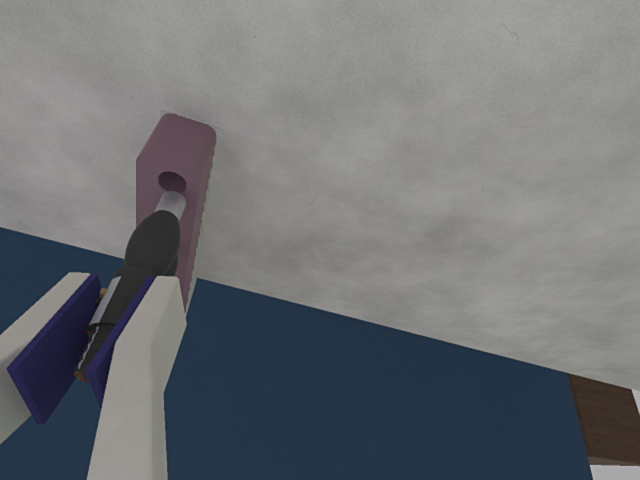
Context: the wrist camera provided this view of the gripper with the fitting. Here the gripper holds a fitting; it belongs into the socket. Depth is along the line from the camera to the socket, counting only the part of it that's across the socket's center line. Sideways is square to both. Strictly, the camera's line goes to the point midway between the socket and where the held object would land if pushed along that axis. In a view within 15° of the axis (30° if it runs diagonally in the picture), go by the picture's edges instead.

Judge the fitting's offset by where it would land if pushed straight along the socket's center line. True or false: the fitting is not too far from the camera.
False

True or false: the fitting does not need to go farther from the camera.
True

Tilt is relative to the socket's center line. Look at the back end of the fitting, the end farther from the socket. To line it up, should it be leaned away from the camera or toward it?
Away

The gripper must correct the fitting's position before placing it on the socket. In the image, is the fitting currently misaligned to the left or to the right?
To the right

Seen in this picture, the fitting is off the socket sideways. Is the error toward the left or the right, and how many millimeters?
Toward the right, 3.4 mm
